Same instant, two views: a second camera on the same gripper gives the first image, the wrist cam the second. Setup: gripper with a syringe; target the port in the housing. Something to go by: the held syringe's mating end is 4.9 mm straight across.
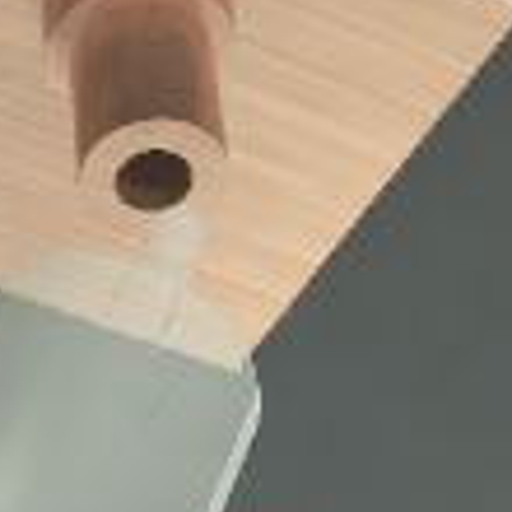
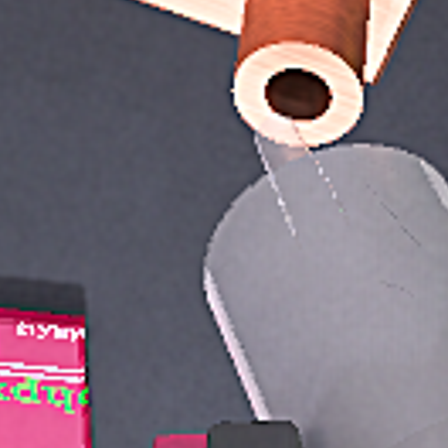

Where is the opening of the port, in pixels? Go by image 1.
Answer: [153, 181]

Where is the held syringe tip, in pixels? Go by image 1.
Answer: [180, 226]

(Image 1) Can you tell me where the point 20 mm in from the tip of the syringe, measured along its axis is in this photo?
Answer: [95, 405]

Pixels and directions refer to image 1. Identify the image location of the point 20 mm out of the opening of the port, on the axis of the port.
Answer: [172, 363]

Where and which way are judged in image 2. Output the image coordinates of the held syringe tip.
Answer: [275, 133]

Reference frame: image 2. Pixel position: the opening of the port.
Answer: [298, 95]

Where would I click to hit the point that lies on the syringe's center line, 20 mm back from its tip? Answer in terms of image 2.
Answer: [346, 279]

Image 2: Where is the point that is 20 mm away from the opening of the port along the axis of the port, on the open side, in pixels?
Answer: [281, 251]

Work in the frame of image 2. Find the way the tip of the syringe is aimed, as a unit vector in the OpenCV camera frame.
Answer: [-0.38, -0.73, 0.57]

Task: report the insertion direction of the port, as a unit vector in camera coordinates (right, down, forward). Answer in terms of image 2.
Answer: [0.00, -0.80, 0.60]

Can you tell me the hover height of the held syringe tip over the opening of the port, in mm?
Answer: 5.2

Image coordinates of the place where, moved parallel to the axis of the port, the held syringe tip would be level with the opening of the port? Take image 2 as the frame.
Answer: [279, 94]

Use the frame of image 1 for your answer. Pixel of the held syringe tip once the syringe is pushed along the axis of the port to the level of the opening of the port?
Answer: [175, 182]

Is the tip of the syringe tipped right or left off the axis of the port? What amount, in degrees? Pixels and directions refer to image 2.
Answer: 21 deg left

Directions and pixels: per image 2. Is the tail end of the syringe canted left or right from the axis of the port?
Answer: right

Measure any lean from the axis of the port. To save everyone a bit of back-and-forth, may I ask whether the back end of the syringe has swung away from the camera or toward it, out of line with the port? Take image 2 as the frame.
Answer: Toward

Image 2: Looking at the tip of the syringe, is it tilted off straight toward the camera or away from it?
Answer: Away
